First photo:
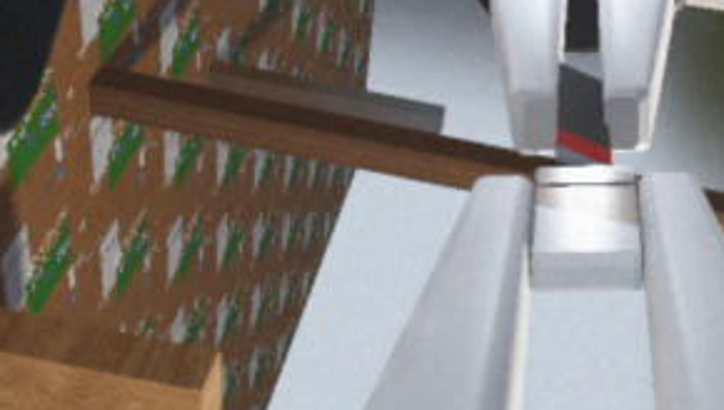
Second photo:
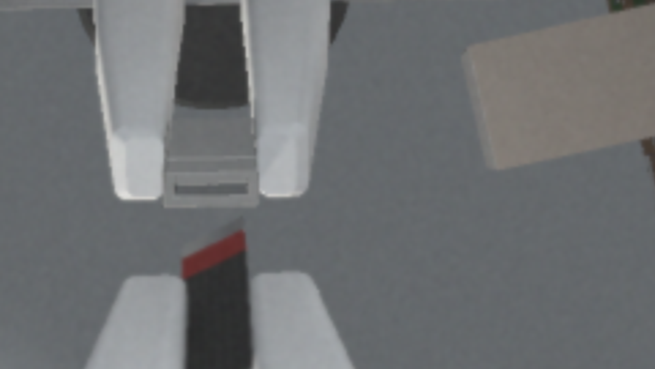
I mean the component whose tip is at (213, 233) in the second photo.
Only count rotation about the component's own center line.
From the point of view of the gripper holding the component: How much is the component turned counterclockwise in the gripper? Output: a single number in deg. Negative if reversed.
26
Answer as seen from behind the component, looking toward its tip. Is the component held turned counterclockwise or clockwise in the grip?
counterclockwise
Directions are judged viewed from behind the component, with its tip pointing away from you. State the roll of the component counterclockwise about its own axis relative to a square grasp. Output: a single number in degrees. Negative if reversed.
26
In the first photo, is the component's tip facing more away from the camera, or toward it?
toward
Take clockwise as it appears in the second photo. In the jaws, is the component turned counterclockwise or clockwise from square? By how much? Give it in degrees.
counterclockwise, 26°
